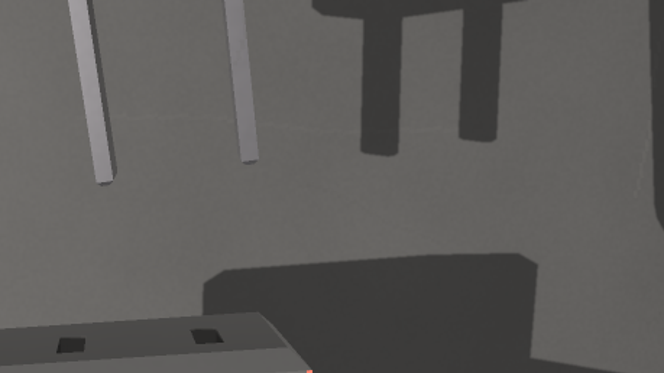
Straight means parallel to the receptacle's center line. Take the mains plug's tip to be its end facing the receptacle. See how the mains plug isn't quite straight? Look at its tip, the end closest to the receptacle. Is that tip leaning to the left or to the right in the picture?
Right

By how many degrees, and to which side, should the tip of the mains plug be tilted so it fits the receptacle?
5° to the left

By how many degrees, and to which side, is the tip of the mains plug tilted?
5° to the right

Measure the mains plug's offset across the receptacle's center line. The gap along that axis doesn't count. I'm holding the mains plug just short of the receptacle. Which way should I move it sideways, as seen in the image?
Left.

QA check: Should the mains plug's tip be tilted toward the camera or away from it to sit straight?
The tip should be tilted 5° toward the camera.
